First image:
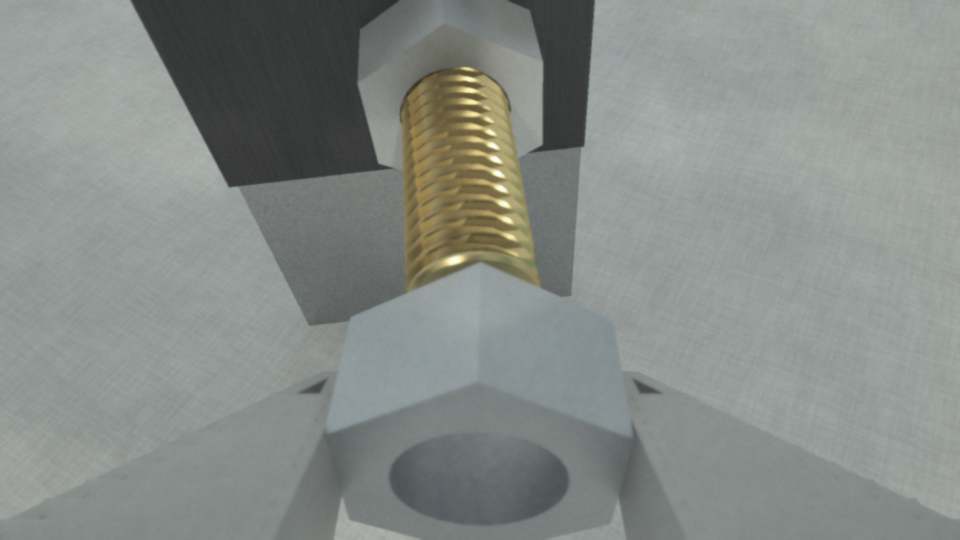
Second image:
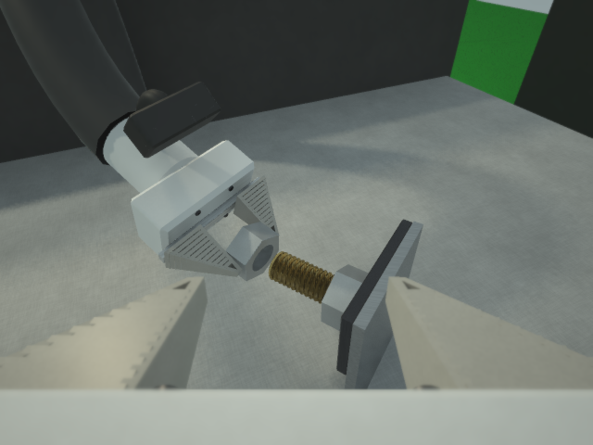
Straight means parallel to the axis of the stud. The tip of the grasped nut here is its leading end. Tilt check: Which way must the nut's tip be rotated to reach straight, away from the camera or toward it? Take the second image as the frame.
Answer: The tip must be rotated 5° toward the camera.
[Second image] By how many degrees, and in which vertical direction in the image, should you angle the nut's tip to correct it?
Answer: 10° up
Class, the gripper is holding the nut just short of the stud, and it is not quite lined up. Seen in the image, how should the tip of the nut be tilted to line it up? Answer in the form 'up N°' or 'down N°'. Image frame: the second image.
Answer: up 10°
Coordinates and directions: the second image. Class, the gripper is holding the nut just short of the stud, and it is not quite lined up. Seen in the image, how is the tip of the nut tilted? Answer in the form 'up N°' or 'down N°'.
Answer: down 10°
